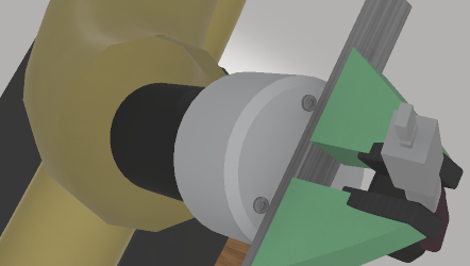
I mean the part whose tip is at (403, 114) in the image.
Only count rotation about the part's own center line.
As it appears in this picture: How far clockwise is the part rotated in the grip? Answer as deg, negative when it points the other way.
-7
